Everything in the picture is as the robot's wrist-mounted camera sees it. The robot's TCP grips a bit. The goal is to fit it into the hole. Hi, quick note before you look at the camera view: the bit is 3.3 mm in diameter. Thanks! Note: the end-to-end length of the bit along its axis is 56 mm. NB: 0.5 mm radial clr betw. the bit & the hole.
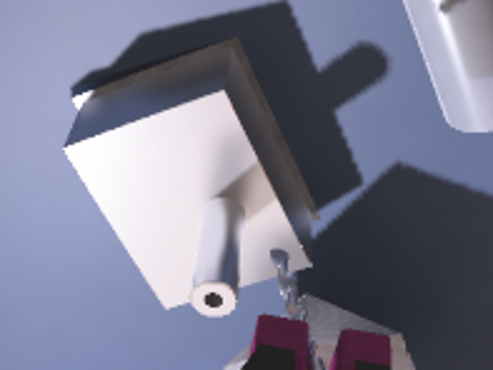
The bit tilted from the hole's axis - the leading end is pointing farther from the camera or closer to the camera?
farther
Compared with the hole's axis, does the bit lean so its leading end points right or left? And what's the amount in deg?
left, 10°
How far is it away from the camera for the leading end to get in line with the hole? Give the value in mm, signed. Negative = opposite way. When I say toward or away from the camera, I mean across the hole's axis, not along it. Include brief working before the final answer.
Leading end at [278, 252], hole at [213, 300]
Gap along the axis ≈ 18.2 mm
Pushed straight in, it lands at [281, 192]
Its miss has a component of 113.9 px closer to the camera
Scale that way ≈ 3.83 px/mm
Offset = 113.9 / 3.83 = 29.7 mm
Final answer: +29.7
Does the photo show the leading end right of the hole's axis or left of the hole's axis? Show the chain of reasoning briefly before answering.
Leading end at [278, 252], hole at [213, 300]
Gap along the axis ≈ 18.2 mm
Pushed straight in, it lands at [281, 192]
Its miss has a component of 58.3 px right
Scale that way ≈ 4.94 px/mm
Offset = 58.3 / 4.94 = 11.8 mm
Final answer: right
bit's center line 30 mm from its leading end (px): [311, 360]
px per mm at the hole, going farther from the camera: 3.5
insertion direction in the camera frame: [-0.10, -0.64, 0.77]
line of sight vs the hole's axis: 43°
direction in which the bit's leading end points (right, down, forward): [-0.29, -0.53, 0.79]
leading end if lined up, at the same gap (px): [206, 362]
